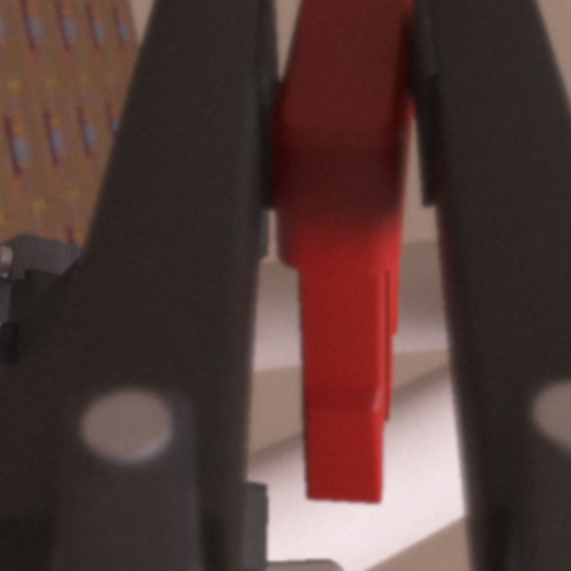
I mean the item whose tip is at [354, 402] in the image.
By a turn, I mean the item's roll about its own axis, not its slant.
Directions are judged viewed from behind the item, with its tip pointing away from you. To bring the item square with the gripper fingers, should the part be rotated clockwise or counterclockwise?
counterclockwise
